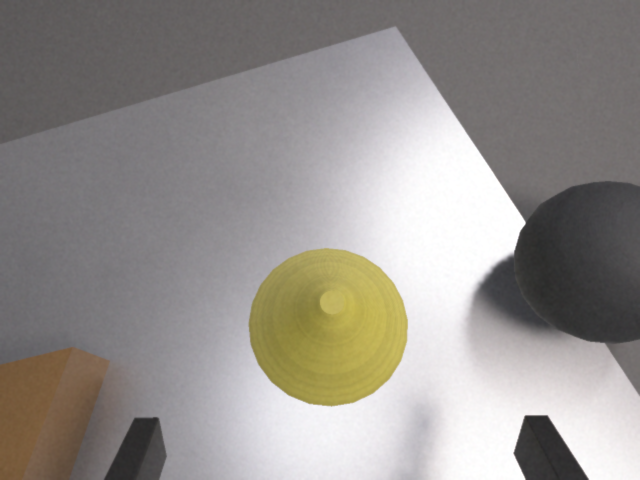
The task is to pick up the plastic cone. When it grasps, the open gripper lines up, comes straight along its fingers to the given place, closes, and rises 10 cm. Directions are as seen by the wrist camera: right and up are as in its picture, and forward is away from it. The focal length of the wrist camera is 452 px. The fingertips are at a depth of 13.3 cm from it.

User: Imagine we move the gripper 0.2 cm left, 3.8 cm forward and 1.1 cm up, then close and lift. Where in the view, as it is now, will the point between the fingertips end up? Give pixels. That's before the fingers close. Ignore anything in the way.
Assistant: (332, 365)

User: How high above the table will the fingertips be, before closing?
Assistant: 1.3 cm

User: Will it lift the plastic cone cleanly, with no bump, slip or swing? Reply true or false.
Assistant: false
